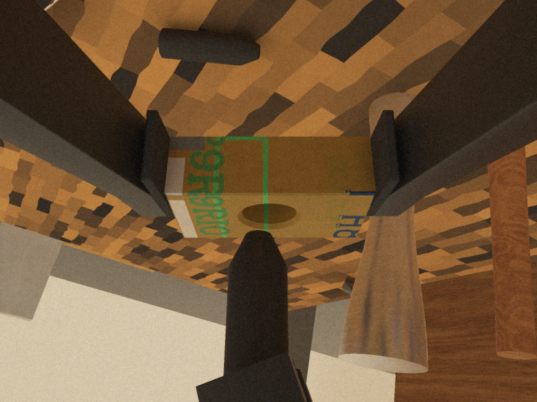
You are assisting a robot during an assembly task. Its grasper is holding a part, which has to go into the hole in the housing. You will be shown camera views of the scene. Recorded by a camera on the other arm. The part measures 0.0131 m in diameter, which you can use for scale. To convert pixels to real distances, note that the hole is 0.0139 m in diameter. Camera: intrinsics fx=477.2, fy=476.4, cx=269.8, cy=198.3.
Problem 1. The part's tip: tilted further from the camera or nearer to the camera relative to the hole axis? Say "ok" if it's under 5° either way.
ok
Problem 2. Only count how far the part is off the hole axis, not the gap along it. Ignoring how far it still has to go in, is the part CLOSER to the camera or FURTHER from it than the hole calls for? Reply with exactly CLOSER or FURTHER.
CLOSER
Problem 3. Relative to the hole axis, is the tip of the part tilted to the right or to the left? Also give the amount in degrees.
right, 0.3°
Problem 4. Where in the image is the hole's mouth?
[269, 217]
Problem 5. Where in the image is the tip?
[258, 235]
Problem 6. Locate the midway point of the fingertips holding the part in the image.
[256, 378]
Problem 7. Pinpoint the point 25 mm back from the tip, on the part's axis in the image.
[256, 347]
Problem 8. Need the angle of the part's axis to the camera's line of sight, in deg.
65.6°
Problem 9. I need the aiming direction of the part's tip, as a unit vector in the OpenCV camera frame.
[0.00, -0.88, 0.48]
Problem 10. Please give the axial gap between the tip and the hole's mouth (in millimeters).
8.9 mm
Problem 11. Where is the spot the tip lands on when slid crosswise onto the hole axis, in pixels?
[269, 250]
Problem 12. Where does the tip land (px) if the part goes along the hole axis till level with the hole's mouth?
[259, 201]
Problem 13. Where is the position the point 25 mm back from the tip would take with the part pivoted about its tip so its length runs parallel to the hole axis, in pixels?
[257, 348]
